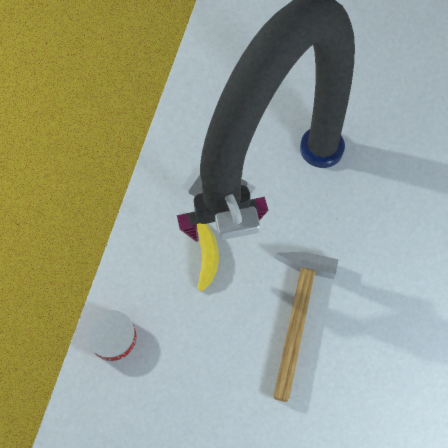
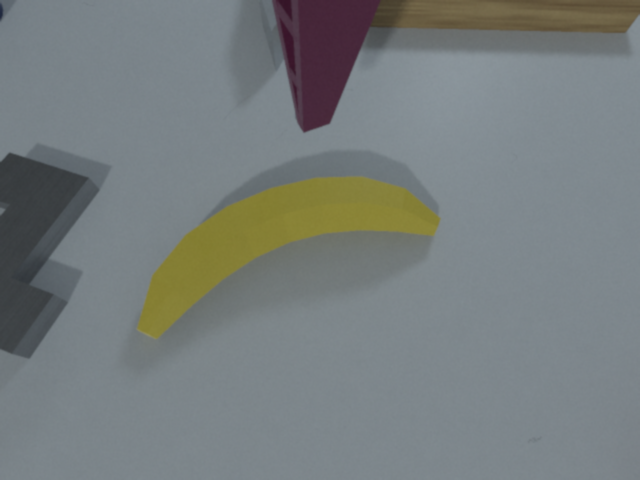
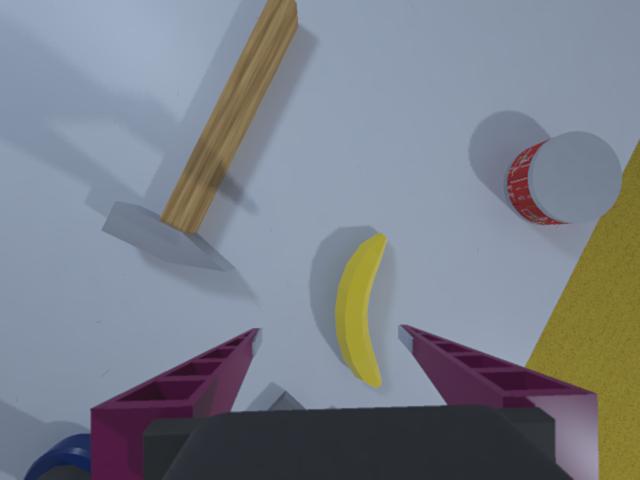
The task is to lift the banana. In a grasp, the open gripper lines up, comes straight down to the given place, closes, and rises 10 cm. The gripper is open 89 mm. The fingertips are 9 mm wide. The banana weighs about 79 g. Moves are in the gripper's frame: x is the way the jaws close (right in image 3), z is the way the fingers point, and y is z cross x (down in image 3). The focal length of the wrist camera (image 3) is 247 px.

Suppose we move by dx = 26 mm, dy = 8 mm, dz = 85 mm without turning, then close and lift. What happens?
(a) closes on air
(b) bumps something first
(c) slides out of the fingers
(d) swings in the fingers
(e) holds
e

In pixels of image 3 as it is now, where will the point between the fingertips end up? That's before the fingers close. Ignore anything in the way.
(350, 308)

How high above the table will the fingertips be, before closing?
10 mm

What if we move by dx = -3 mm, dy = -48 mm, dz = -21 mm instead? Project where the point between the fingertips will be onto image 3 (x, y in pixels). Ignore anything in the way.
(326, 262)

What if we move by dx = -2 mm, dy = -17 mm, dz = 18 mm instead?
(326, 300)

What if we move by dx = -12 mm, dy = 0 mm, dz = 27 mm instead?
(313, 320)
